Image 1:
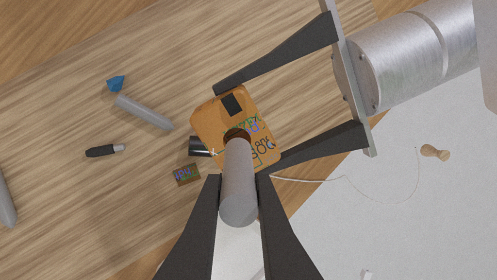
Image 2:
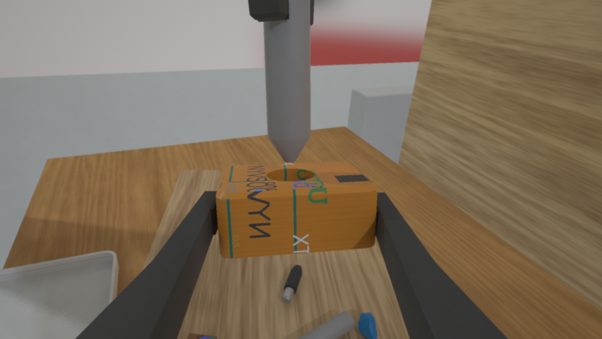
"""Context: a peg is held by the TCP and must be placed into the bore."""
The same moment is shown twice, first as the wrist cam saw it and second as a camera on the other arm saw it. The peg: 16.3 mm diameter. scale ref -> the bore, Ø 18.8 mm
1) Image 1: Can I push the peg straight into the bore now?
Yes. It's lined up and straight, so push it straight in.

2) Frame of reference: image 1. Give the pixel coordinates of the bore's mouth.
(237, 141)

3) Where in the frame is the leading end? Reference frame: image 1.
(238, 144)

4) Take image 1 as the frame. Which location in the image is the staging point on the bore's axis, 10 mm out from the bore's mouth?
(236, 146)

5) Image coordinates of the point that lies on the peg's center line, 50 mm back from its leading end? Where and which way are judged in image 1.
(238, 181)

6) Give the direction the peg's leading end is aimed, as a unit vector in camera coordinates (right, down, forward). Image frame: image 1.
[-0.03, -0.35, 0.94]

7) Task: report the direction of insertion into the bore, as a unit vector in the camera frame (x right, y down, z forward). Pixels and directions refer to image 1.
[-0.02, -0.35, 0.94]

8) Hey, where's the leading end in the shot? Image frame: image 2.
(289, 161)

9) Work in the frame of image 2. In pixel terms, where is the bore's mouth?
(290, 174)

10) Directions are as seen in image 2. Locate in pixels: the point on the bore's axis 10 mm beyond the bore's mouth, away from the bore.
(290, 149)

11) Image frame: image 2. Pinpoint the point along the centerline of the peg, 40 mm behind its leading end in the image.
(287, 51)

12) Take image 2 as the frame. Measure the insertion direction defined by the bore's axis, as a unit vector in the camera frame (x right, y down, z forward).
[0.01, 0.97, 0.25]

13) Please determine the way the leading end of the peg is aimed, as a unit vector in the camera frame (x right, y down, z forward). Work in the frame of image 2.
[0.01, 0.97, 0.26]

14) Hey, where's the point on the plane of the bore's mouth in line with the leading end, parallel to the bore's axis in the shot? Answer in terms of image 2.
(289, 175)

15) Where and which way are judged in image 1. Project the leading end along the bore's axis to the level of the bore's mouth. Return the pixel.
(238, 141)

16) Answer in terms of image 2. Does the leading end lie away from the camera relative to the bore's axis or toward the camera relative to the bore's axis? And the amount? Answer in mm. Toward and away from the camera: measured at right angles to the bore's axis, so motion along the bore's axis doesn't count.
Toward, 0.7 mm

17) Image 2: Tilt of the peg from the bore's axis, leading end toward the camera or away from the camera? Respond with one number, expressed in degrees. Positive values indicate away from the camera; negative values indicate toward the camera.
0.4

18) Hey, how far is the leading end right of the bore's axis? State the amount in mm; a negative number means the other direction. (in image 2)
-0.3
